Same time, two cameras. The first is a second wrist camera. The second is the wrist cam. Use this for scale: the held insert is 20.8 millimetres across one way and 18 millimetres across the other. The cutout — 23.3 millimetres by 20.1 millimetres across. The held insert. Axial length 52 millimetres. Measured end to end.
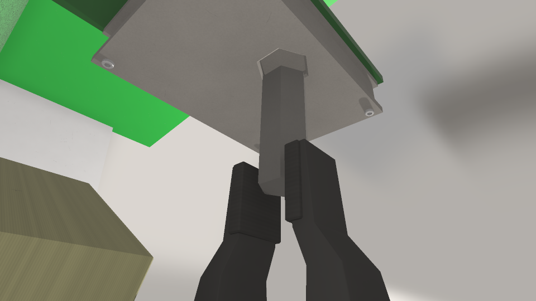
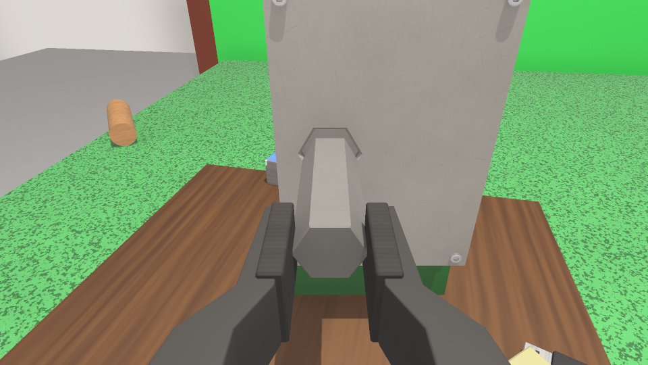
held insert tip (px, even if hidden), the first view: (284, 81)
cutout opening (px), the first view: (283, 69)
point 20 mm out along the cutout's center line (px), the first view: (283, 103)
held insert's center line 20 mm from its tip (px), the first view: (284, 117)
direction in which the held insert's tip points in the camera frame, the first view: [0.02, -0.87, 0.49]
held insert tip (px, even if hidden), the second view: (330, 159)
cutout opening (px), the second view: (330, 154)
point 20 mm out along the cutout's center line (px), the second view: (330, 180)
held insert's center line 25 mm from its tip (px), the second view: (330, 196)
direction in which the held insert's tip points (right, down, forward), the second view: [0.00, -0.52, 0.85]
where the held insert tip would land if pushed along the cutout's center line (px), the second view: (330, 151)
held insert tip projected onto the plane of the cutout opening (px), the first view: (284, 70)

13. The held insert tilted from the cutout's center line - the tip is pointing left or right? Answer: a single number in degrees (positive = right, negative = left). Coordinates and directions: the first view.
0

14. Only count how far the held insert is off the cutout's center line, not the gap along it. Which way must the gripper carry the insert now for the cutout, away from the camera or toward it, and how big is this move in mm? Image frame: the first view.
Toward the camera, 0.8 mm.

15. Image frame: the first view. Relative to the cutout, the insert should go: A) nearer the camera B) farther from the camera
A

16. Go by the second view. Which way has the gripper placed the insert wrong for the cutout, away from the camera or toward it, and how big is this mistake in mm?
Toward the camera, 1.0 mm.
